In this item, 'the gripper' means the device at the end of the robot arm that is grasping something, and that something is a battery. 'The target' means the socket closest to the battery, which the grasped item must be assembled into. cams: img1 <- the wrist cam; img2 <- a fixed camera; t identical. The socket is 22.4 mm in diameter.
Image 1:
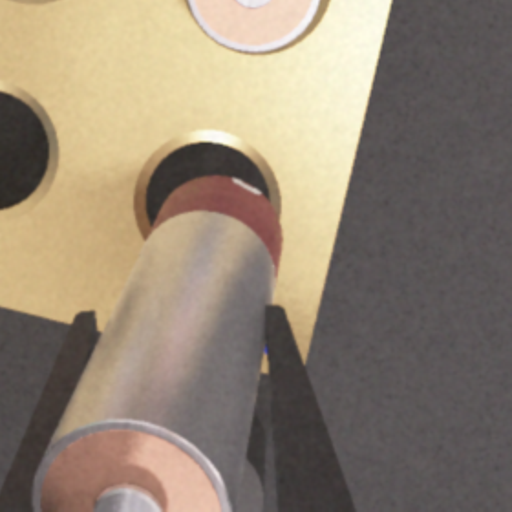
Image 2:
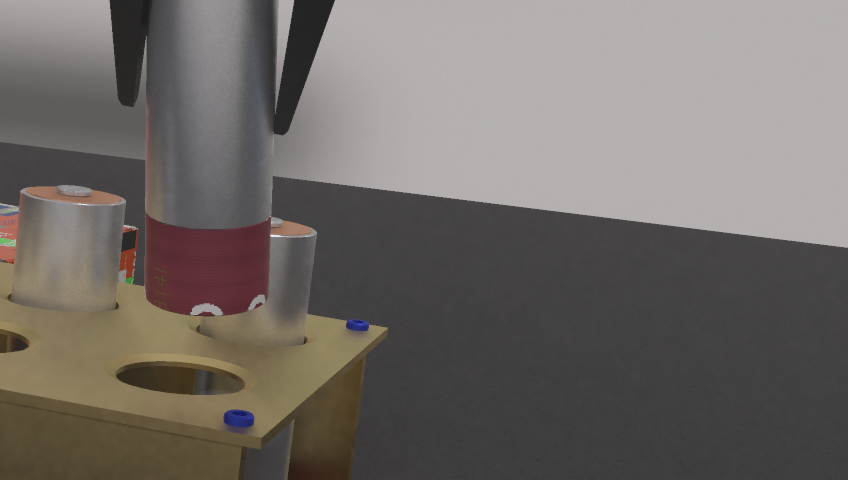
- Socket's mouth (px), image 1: x=207, y=204
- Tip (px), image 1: x=219, y=235
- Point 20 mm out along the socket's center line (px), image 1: x=197, y=234
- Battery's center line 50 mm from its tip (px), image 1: x=164, y=405
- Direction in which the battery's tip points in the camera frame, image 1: [0.16, -0.21, 0.96]
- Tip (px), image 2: x=206, y=296
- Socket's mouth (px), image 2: x=181, y=373
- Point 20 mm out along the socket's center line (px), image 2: x=193, y=260
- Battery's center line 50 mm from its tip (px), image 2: x=213, y=3
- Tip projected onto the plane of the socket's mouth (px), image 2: x=197, y=377
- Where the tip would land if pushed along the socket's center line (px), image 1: x=224, y=213

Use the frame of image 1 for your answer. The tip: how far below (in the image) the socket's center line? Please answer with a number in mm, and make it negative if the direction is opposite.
+1.6

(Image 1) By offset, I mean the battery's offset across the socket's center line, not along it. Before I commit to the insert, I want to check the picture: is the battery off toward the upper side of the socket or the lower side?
It's off toward the lower side in the picture.

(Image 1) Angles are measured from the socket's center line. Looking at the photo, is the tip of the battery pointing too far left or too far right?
It's pointing too far right.

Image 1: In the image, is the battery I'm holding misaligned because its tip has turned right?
Yes

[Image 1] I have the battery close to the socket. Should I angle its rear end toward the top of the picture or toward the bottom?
Top

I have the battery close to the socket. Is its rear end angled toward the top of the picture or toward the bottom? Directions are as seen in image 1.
Bottom

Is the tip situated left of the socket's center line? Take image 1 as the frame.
No

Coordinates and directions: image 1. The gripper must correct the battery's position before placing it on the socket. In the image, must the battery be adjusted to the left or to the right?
To the left

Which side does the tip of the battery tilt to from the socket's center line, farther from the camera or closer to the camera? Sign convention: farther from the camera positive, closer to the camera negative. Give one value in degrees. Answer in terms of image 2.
+8

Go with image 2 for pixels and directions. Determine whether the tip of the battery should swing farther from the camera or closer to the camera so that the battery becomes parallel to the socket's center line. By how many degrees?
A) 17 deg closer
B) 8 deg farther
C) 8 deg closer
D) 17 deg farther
C

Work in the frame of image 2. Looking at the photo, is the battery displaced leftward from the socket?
No

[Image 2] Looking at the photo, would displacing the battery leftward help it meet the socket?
Yes
